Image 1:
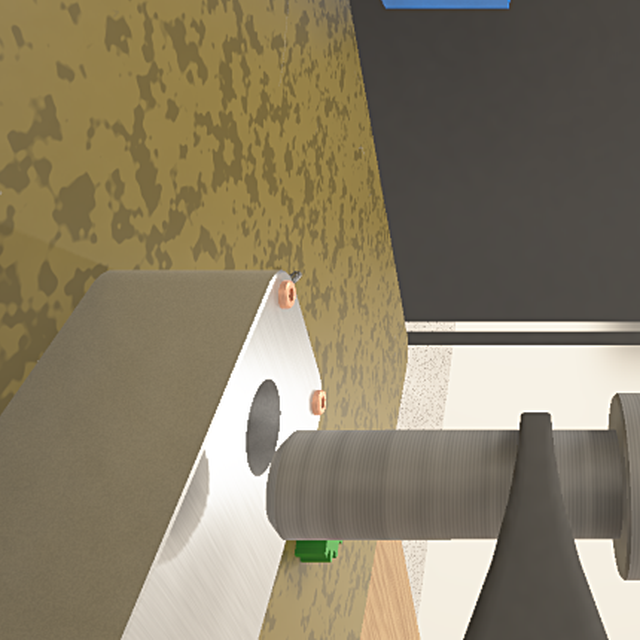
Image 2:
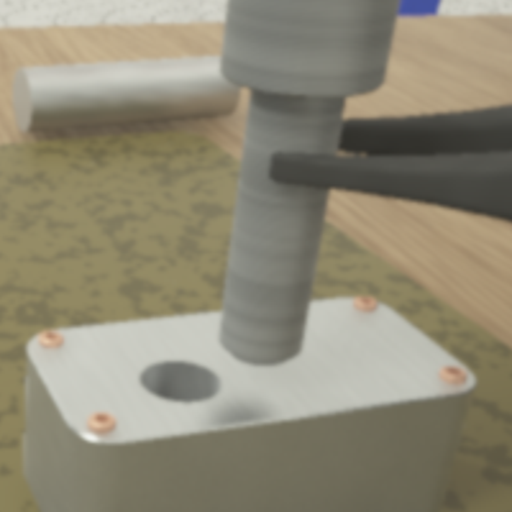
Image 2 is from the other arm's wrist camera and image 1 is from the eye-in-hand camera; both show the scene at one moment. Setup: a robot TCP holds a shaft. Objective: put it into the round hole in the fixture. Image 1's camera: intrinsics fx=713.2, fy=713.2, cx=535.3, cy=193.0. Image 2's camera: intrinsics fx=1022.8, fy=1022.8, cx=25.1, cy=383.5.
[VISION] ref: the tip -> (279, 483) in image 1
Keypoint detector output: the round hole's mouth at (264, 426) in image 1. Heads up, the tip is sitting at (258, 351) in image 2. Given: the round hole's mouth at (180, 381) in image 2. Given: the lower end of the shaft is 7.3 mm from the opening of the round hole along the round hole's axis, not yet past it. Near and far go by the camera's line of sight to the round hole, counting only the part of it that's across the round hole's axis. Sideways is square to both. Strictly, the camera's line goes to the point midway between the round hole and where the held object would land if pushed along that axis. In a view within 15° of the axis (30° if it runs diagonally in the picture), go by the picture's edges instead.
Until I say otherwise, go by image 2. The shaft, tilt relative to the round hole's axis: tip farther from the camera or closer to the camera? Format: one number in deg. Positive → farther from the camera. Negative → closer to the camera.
0.1
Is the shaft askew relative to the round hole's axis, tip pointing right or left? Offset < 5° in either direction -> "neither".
neither
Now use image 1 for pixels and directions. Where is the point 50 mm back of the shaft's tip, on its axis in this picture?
(610, 482)
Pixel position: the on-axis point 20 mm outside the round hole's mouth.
(382, 426)
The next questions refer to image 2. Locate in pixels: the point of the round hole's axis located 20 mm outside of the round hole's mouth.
(191, 286)
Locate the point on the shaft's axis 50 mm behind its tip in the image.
(299, 82)
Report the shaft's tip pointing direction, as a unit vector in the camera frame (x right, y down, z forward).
[-0.02, 0.86, 0.51]
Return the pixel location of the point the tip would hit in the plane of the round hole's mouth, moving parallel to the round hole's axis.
(253, 384)
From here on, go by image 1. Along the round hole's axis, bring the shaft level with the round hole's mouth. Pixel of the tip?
(231, 483)
